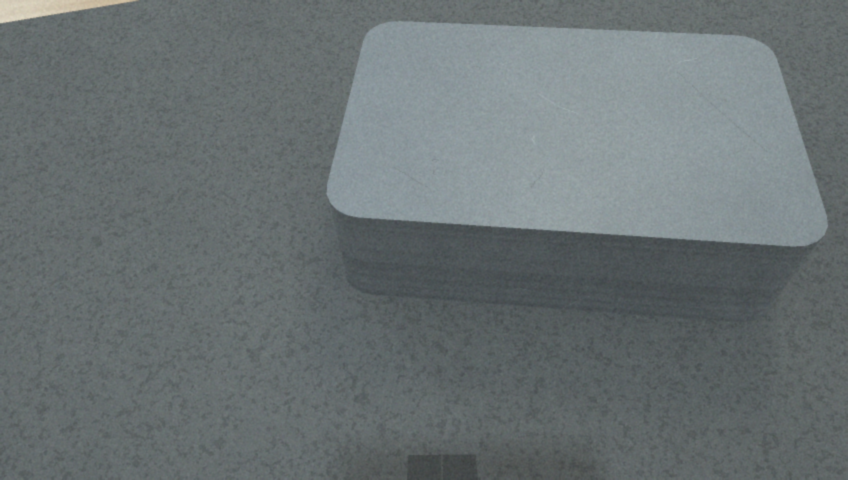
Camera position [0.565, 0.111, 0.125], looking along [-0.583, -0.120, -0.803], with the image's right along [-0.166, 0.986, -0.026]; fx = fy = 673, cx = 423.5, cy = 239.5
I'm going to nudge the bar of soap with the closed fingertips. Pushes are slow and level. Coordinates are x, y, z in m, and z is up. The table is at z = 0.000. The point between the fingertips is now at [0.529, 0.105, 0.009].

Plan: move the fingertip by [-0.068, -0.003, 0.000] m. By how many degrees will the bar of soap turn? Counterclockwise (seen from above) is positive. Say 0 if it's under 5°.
-20

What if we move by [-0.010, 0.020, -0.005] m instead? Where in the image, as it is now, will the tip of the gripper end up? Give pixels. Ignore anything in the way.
[557, 446]

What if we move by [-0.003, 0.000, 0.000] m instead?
[445, 458]

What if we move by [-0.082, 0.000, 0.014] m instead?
[496, 90]

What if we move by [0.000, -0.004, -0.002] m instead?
[418, 473]

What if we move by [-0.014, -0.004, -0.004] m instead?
[433, 405]
